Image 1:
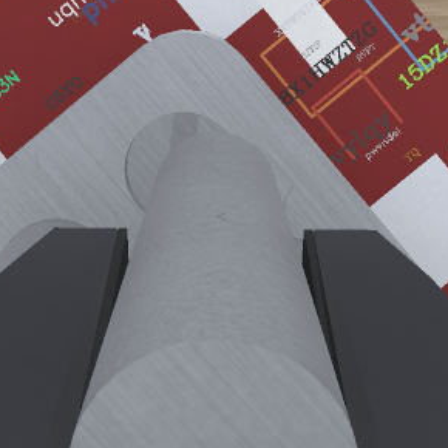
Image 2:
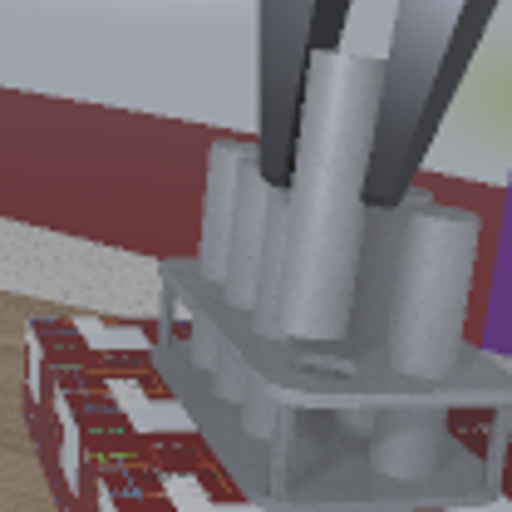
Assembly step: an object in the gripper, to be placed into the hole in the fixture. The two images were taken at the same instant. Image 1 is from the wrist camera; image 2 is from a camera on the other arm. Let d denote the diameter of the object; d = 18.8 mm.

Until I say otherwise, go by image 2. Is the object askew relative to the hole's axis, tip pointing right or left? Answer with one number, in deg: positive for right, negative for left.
-1
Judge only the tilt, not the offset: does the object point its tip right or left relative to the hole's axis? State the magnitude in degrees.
1° left
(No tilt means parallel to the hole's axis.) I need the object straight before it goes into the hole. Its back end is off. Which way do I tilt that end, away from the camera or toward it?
Toward the camera.
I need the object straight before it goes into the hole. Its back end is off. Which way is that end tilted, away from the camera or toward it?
Away from the camera.
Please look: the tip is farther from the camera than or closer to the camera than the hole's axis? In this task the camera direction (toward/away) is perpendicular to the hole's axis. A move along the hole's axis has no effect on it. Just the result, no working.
farther
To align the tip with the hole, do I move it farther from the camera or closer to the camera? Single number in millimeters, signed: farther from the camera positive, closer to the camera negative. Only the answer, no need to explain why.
-4
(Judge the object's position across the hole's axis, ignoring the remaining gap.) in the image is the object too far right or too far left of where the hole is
too far left
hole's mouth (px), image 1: (182, 169)
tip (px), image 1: (215, 192)
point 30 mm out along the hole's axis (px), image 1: (171, 212)
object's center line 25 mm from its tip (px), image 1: (215, 246)
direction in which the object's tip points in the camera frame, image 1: [-0.02, -0.12, 0.99]
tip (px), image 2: (309, 329)
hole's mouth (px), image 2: (322, 365)
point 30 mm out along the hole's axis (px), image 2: (338, 249)
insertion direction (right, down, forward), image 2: [-0.11, 0.94, 0.33]
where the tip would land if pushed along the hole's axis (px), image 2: (305, 358)
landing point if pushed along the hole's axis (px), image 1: (215, 182)
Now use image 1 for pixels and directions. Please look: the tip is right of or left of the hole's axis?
right
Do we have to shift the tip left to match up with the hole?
yes
